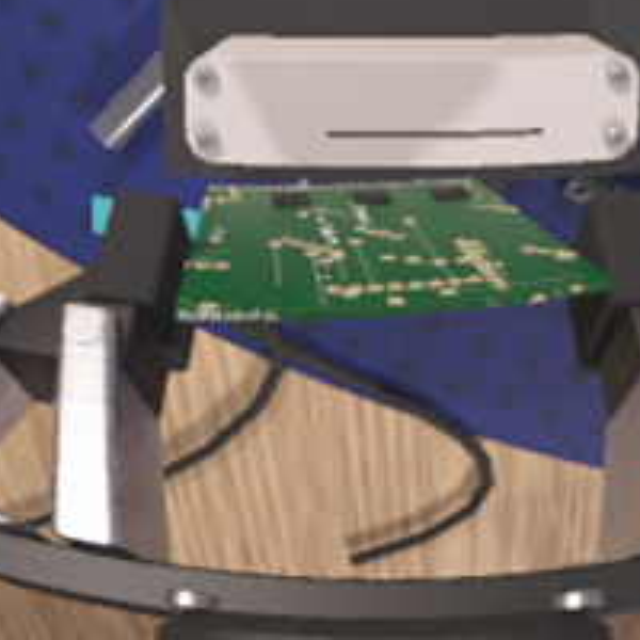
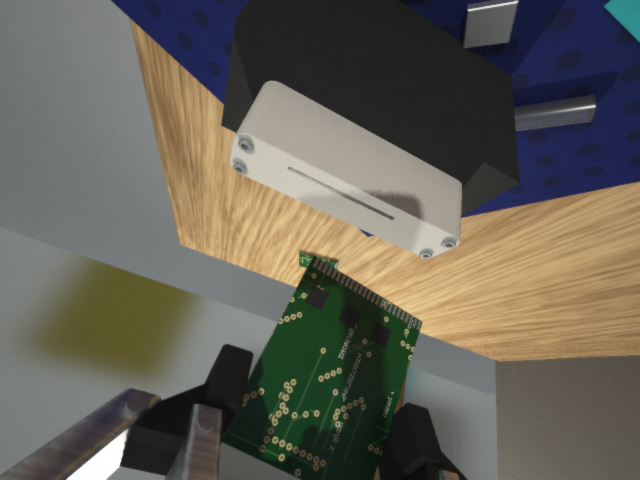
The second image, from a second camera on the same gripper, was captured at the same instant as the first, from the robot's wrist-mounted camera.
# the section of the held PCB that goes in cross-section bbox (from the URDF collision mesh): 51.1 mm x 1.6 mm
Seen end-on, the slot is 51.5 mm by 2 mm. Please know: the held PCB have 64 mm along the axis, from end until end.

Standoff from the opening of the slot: 37 mm
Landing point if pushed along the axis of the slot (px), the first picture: (350, 137)
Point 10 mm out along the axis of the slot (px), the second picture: (338, 213)
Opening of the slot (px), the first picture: (436, 135)
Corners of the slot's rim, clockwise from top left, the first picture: (328, 131), (542, 128), (542, 136), (328, 139)
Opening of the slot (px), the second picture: (343, 194)
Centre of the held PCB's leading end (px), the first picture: (343, 188)

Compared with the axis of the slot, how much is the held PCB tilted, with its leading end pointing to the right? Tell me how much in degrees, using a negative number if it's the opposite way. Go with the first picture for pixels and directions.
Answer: -9

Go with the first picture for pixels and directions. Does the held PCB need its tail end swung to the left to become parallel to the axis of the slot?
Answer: Yes
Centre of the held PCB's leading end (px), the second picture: (369, 289)
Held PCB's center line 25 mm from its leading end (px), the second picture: (343, 352)
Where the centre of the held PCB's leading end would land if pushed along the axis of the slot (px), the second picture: (383, 213)
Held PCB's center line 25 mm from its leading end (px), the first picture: (360, 222)

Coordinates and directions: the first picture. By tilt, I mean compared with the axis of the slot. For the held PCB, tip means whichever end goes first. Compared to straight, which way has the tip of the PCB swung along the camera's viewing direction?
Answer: Away from the camera
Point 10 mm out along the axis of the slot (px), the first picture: (439, 147)

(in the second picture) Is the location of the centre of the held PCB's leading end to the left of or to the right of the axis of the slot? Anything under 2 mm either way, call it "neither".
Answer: Right
